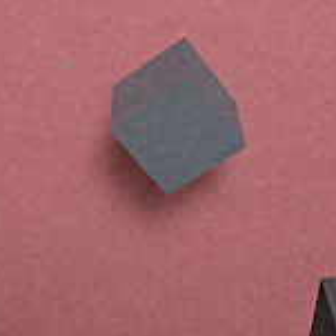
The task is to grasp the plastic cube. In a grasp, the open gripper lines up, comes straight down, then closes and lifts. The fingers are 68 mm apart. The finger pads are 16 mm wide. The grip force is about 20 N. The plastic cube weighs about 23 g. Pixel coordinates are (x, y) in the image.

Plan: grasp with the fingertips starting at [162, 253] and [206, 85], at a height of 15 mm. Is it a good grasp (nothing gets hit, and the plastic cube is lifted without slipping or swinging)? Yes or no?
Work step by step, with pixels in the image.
Way in: a finger hits the plastic cube at [185, 99].
Answer: No
